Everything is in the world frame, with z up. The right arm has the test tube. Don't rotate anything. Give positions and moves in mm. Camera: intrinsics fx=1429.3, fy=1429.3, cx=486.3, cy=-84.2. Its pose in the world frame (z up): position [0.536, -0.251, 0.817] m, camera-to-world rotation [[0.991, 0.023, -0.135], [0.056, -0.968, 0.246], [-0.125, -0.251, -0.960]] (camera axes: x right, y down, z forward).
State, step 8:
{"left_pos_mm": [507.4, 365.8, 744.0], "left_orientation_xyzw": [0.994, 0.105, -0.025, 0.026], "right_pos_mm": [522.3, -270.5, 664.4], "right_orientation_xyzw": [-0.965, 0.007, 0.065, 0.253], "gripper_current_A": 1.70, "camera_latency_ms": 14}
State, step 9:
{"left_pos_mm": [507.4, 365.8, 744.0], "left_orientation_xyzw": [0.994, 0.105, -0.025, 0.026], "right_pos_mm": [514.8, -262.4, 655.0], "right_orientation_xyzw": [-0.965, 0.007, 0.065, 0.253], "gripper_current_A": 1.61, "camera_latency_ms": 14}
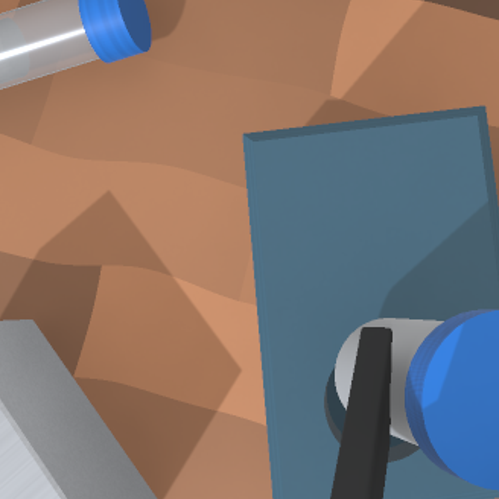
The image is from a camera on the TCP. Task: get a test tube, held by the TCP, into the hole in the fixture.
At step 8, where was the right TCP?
[522.3, -270.5, 664.4]
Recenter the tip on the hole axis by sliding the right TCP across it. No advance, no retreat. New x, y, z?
[515.0, -266.0, 655.1]
